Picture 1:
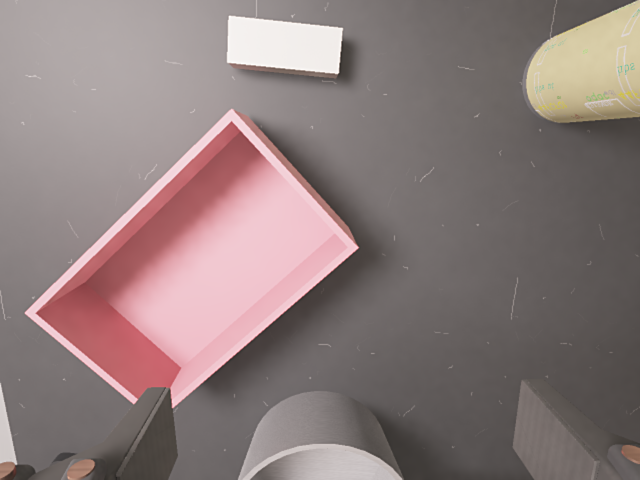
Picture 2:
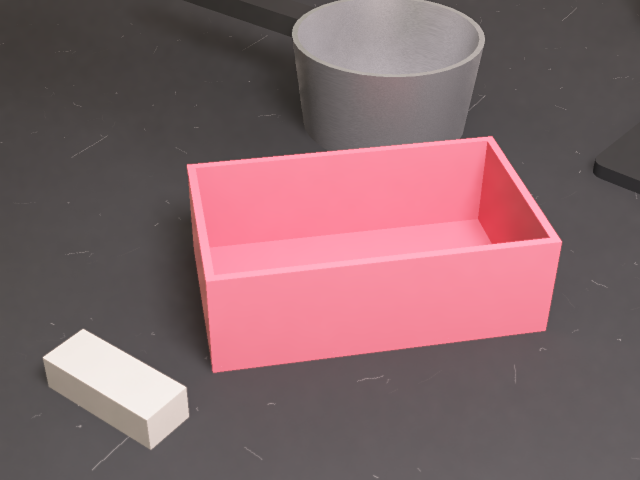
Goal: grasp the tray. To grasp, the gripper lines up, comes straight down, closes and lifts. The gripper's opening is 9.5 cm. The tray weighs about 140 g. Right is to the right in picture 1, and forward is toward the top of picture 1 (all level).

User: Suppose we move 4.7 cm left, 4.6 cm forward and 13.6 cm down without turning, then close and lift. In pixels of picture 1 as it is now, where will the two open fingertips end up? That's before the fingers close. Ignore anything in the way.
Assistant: (162, 193) and (326, 191)

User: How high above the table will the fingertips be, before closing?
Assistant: 3.2 cm

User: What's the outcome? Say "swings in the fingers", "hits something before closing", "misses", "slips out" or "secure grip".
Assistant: hits something before closing

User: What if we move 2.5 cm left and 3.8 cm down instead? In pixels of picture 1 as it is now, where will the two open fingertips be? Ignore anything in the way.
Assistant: (140, 352) and (398, 347)

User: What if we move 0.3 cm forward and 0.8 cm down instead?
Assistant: (183, 395) and (505, 388)
